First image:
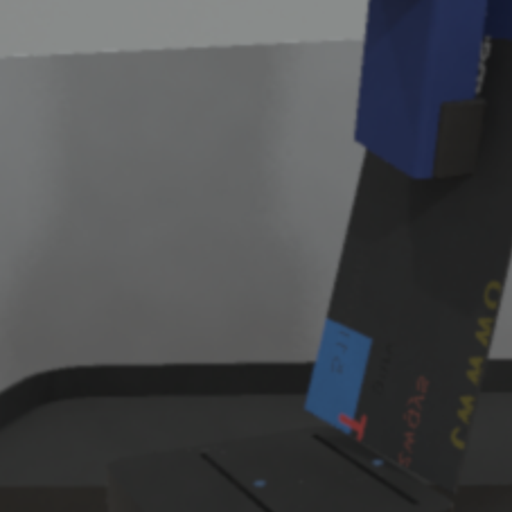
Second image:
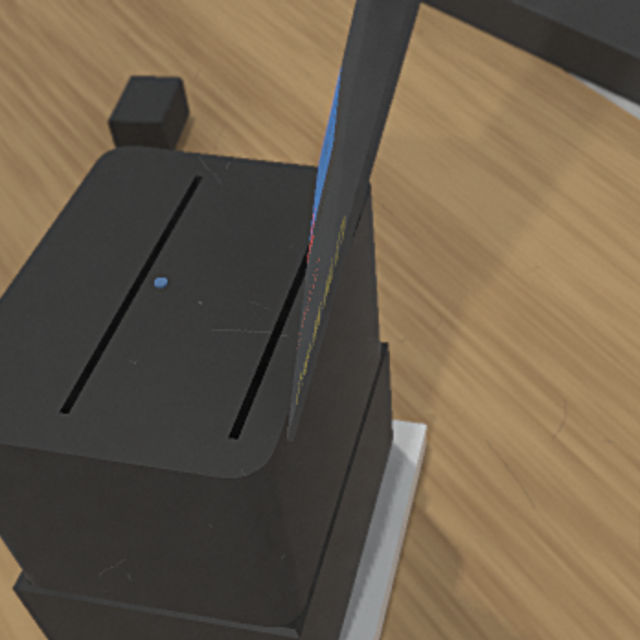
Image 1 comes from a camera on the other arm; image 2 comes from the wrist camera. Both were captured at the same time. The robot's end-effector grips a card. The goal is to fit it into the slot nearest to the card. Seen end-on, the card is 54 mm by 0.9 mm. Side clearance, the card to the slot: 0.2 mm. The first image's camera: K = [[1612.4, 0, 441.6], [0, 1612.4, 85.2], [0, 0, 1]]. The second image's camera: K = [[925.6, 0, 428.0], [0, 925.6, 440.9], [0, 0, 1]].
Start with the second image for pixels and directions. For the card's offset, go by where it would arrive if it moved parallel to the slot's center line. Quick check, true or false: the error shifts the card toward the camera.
True

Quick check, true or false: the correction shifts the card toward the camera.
False

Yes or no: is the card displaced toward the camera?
Yes

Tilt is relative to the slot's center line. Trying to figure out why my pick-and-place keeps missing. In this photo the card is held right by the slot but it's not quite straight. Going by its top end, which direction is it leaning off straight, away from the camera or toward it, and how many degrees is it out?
Toward the camera, 9°

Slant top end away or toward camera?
away

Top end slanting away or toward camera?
toward

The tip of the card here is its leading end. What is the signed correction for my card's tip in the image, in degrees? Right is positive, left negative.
14°

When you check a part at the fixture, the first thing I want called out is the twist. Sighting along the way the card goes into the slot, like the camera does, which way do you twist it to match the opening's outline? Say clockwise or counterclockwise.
clockwise

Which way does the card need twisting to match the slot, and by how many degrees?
Clockwise, 11°

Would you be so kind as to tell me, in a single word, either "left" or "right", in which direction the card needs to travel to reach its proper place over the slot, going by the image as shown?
left

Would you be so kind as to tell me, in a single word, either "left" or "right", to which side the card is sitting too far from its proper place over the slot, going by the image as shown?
right
